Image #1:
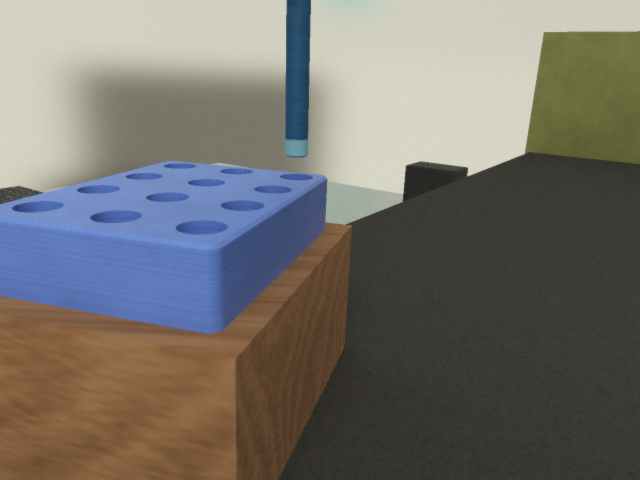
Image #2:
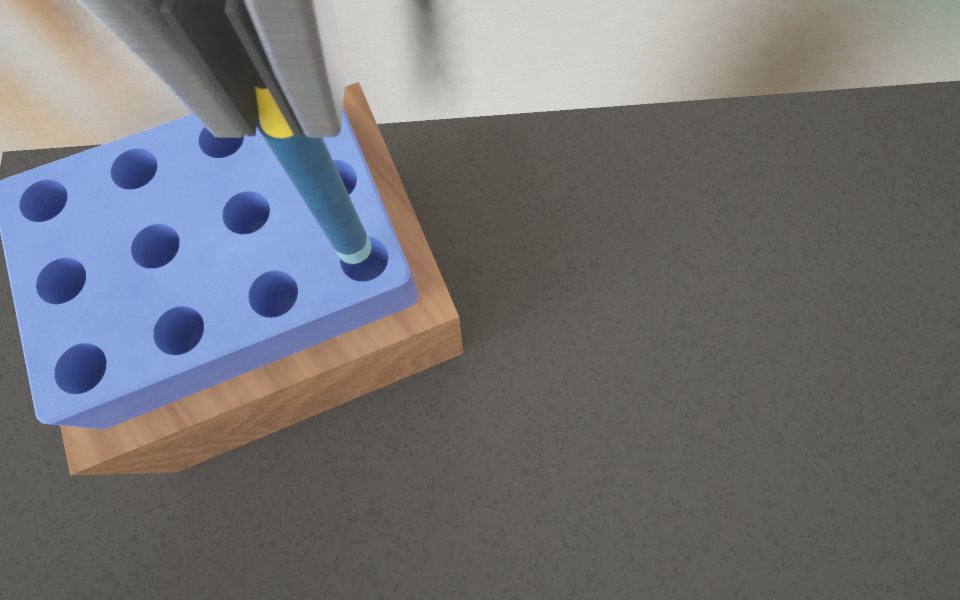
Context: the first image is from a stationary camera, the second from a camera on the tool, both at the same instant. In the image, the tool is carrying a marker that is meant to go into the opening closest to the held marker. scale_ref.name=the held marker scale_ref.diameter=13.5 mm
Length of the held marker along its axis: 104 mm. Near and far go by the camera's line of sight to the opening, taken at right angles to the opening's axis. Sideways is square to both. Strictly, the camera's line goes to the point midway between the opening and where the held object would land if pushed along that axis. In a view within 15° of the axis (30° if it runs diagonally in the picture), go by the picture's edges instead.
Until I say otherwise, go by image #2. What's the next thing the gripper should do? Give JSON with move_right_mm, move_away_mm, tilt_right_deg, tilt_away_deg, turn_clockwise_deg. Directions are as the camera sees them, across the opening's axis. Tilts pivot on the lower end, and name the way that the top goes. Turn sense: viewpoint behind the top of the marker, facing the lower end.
{"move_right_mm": 1.4, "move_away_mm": -0.1, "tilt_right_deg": 0, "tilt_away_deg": -1, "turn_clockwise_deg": 0}

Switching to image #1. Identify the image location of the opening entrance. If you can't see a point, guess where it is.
(296, 176)

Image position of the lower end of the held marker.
(296, 156)

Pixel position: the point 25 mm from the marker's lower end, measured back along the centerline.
(297, 113)

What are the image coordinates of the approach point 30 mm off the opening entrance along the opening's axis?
(297, 126)

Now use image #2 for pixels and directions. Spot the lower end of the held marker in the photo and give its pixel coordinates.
(354, 248)

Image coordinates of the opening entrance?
(364, 258)

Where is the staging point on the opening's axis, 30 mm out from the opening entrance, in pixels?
(348, 230)

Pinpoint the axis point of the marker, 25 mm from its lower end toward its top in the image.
(339, 221)

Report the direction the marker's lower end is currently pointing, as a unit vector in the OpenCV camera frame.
[0.00, 0.30, 0.95]

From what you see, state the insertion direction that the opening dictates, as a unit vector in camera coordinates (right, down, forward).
[0.00, 0.29, 0.96]

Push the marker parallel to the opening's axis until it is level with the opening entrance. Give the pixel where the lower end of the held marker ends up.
(360, 259)

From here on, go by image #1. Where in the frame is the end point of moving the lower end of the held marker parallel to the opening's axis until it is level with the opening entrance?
(295, 177)

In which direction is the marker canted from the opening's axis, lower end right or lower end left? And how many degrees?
0.7 degrees right
